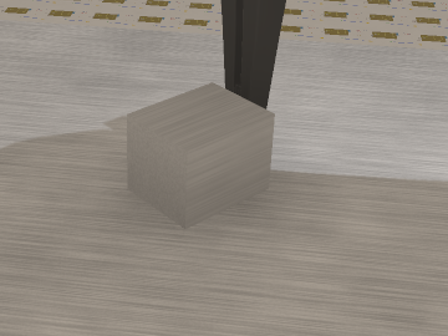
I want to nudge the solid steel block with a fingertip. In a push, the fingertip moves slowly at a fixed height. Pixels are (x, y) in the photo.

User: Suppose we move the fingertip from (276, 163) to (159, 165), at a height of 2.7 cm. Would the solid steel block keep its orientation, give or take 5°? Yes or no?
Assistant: No
